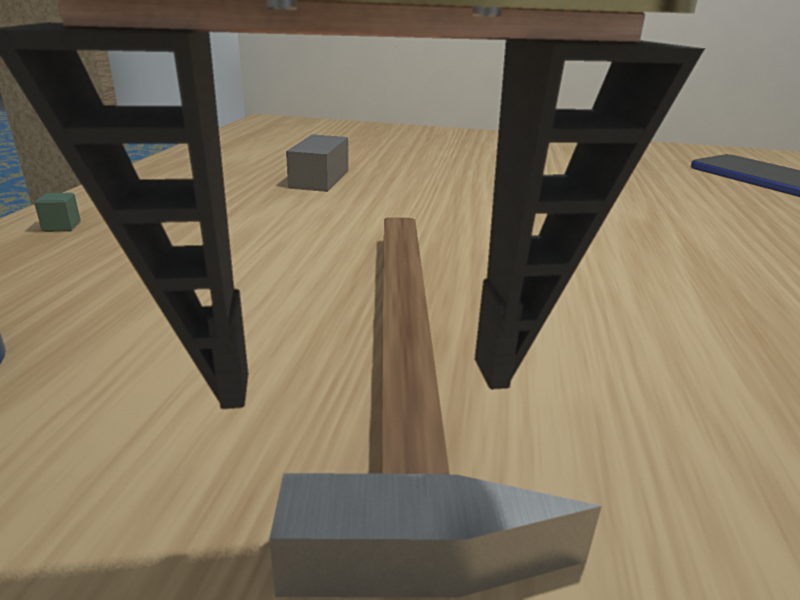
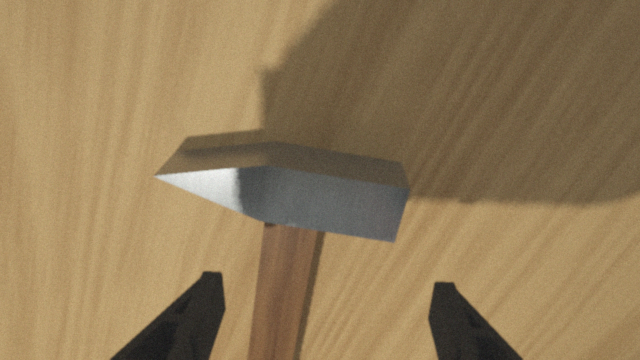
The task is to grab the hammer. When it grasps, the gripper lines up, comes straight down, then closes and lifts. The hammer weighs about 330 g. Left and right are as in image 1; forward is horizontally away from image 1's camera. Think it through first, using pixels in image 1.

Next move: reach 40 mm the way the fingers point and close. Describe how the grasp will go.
Open fingertips: (259, 502) and (468, 481)
Their height above the table: 12 mm
Way in: clear.
The fingers overlap it by 10 mm from their tips.
Width at the pads: 50 mm
Once gripped, the pads press on it about 10° from head-on.
Weight: about 330 g
Center of mass: (406, 483), 12 mm horizontally from the middle of where it's gripped
The pads can hold that.
Answer: It's held firmly, and lifts cleanly.
